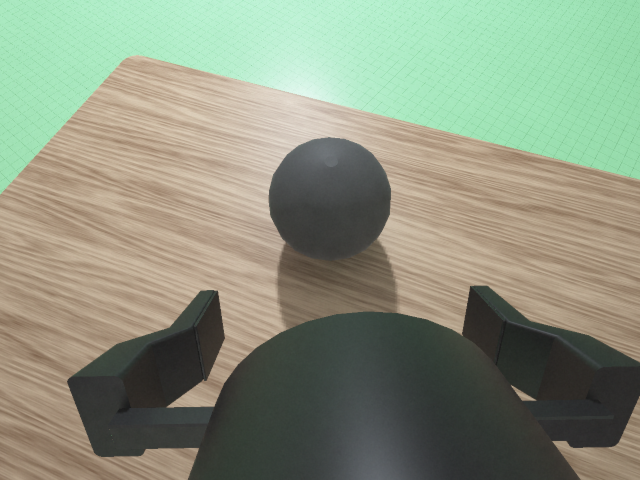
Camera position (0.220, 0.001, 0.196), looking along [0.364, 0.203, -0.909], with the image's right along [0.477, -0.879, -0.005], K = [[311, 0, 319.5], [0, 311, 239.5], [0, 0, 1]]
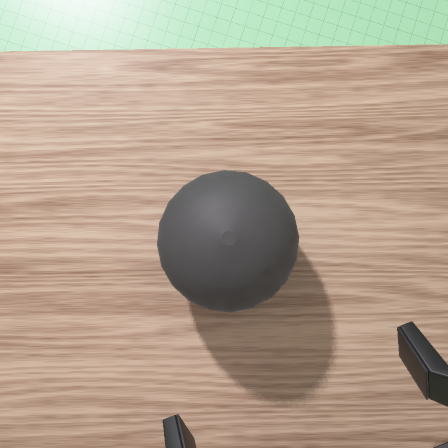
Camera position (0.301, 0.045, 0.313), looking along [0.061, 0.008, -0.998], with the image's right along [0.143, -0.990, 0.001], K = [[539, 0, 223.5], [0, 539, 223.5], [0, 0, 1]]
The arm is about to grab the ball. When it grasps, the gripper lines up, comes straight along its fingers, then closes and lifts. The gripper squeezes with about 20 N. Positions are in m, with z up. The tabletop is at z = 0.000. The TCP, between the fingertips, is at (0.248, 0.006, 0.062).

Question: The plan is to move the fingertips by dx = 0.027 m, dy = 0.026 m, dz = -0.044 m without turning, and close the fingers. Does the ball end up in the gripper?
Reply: No

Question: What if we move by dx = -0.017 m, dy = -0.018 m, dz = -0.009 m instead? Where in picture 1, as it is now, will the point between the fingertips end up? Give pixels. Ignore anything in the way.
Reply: (362, 374)

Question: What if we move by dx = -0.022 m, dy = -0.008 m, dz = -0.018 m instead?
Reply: (334, 373)
